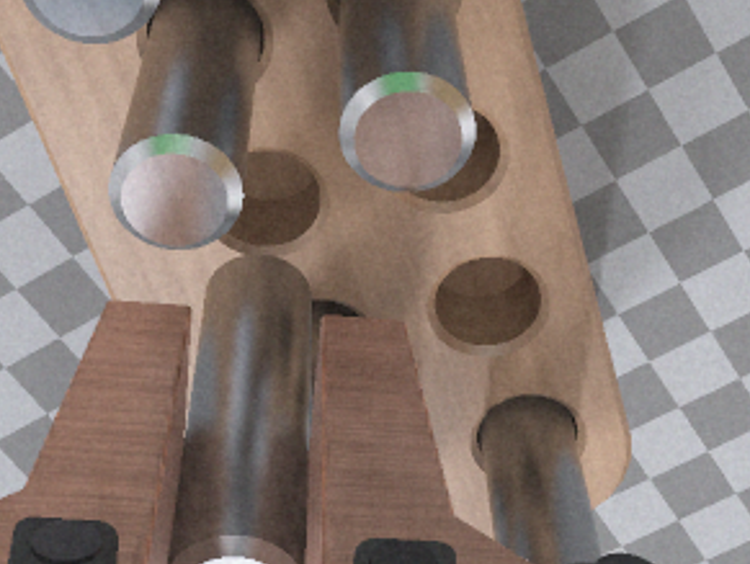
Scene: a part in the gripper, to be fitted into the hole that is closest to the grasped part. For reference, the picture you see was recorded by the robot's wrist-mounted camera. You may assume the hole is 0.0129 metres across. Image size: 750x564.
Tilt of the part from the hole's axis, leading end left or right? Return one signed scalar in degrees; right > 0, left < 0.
0
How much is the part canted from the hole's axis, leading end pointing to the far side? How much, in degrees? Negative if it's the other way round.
0
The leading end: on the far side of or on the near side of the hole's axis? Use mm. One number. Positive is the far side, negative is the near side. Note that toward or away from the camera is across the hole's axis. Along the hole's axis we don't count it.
6.2
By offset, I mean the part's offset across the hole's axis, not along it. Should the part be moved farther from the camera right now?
No
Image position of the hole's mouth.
(265, 203)
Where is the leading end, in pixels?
(259, 293)
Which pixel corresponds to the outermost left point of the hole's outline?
(209, 198)
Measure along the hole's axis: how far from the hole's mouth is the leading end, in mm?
9.3 mm
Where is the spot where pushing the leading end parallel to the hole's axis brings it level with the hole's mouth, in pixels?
(262, 249)
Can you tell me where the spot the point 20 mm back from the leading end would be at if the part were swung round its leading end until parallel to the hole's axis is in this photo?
(249, 405)
